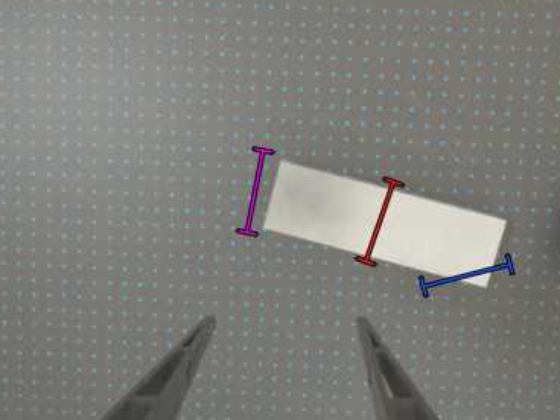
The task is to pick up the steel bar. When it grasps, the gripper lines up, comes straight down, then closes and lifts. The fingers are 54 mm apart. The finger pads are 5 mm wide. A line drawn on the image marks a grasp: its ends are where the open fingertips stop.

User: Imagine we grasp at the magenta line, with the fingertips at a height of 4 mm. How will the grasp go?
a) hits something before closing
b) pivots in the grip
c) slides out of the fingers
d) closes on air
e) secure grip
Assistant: d
